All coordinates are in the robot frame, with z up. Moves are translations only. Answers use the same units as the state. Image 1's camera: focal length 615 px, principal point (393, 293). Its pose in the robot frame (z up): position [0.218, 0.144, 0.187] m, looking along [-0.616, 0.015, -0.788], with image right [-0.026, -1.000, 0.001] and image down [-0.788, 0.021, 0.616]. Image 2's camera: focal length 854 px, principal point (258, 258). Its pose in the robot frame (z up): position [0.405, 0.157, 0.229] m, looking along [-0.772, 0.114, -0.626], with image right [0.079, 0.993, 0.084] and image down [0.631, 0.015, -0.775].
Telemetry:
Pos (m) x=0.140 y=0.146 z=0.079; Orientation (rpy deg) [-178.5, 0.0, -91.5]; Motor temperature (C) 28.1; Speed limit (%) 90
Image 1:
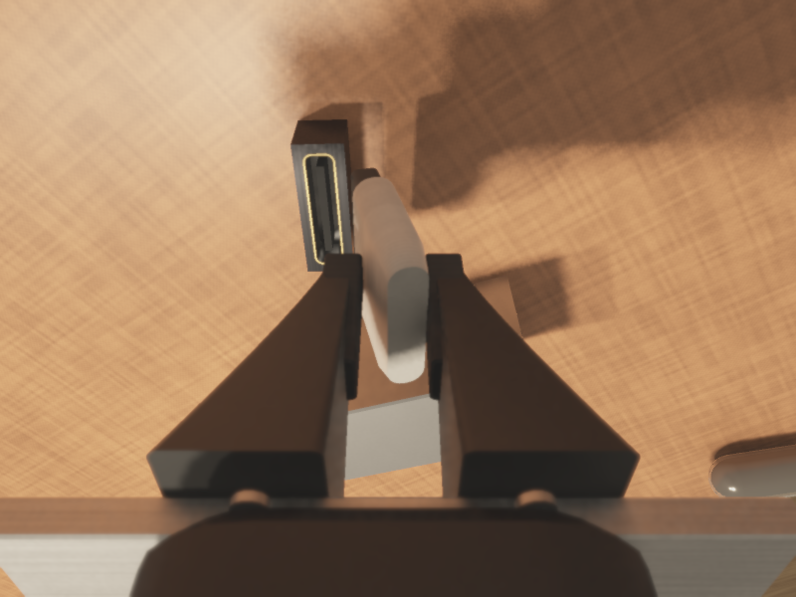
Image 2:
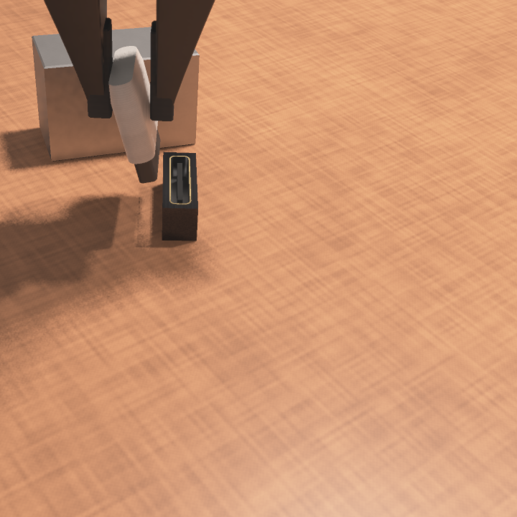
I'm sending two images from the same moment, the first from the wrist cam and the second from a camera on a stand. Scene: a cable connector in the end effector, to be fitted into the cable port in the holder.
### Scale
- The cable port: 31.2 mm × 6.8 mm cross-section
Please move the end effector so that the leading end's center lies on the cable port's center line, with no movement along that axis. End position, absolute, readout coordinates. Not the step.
x=0.139 y=0.157 z=0.079
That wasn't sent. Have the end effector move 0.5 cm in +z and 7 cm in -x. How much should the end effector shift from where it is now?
x=-0.070 y=0.000 z=0.005
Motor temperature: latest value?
28.1 C
